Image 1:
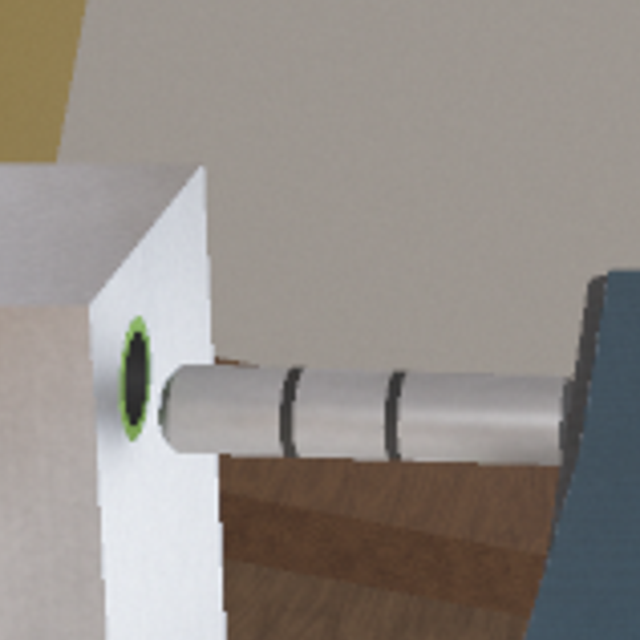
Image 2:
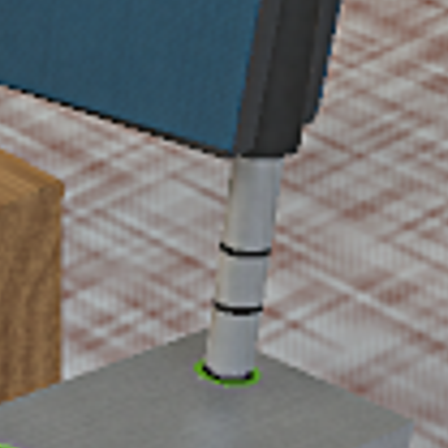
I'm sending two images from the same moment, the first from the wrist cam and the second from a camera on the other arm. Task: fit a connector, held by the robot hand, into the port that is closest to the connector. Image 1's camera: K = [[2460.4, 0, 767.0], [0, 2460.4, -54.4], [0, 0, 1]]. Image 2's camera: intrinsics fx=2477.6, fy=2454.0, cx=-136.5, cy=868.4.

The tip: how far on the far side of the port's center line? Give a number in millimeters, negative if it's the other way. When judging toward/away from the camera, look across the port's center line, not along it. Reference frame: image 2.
-3.7
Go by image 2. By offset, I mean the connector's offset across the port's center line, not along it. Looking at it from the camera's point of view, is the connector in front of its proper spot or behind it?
front
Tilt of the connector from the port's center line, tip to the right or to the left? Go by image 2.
right
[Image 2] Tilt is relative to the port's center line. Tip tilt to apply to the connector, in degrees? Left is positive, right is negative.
+3.1°
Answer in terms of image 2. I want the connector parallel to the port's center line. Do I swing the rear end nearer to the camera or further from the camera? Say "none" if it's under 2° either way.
none
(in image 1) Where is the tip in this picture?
[167, 407]
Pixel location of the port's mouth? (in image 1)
[135, 378]
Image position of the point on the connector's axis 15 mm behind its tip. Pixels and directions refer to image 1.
[372, 414]
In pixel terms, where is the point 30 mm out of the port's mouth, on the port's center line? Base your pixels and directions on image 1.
[555, 377]
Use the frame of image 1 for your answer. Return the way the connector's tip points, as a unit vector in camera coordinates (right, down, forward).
[-1.00, -0.02, 0.05]
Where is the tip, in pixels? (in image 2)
[228, 371]
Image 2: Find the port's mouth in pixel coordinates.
[227, 371]
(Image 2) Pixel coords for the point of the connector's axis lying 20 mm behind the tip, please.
[249, 223]
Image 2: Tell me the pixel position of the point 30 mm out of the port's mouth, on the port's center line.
[271, 151]
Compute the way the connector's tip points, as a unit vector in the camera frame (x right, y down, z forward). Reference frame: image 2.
[-0.05, 0.83, 0.56]
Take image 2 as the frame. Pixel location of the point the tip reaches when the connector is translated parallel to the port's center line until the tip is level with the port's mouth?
[225, 383]
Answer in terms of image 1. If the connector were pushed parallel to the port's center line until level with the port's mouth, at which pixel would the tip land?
[144, 408]
